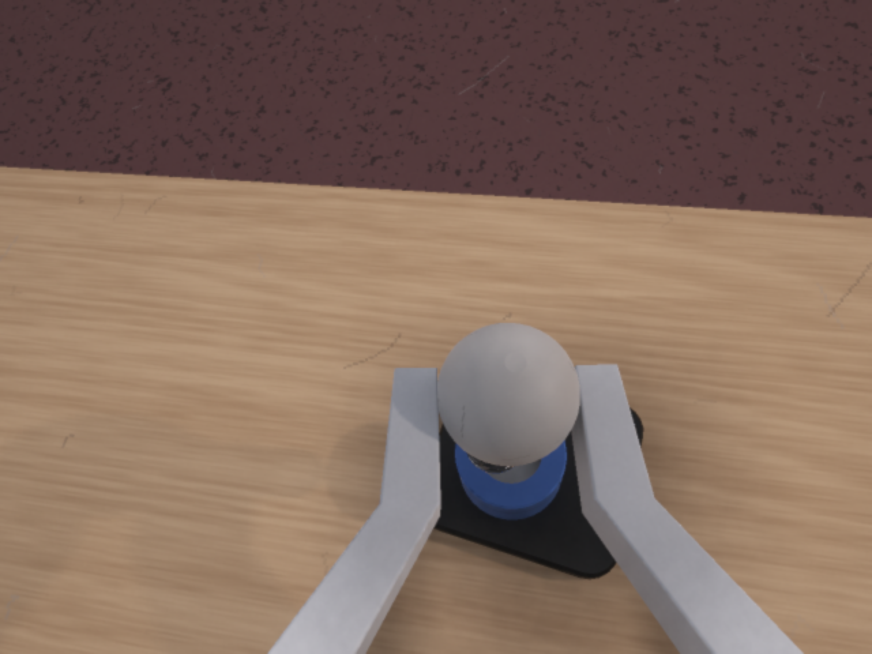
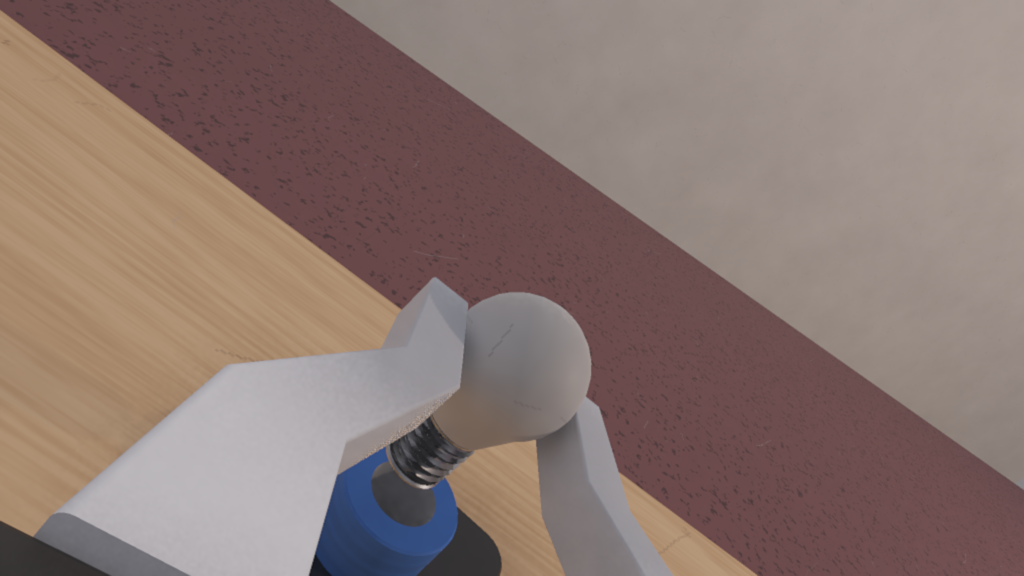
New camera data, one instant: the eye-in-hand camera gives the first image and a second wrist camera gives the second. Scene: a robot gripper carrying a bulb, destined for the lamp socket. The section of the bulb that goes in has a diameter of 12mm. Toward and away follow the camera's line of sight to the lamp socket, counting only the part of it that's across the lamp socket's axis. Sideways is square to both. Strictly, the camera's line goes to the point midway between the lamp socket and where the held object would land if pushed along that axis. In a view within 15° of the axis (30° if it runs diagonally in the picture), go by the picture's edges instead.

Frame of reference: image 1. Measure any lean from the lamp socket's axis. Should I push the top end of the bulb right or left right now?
Left
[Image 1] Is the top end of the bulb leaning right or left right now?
Right
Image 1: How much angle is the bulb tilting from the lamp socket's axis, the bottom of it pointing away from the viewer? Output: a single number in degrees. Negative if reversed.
-3
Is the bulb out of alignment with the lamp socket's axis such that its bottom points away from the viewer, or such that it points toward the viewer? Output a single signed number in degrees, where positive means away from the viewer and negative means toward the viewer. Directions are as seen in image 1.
-3
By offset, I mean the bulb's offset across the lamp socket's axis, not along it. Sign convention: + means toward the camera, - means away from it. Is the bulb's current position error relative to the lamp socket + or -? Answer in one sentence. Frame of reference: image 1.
The error is +.
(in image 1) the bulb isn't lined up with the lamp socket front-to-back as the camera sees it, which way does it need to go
back, away from the camera
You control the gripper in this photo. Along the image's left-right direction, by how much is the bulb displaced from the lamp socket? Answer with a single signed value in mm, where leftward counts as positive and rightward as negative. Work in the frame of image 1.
+3.3 mm
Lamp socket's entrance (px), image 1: [510, 451]
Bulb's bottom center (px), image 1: [493, 445]
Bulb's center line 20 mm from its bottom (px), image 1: [503, 407]
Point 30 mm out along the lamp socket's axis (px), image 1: [510, 403]
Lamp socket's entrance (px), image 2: [404, 492]
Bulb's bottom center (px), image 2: [411, 460]
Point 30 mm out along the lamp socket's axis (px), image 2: [503, 384]
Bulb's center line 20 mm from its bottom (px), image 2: [490, 389]
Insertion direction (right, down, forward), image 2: [-0.60, 0.70, 0.39]
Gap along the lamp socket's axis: 8.0 mm
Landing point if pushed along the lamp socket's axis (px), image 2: [387, 487]
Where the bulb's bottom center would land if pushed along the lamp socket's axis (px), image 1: [494, 456]
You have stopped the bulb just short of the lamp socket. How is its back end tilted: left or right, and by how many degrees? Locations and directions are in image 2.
Right, 5°
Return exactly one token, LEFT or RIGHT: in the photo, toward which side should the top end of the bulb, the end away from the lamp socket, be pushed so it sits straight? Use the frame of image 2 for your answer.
LEFT
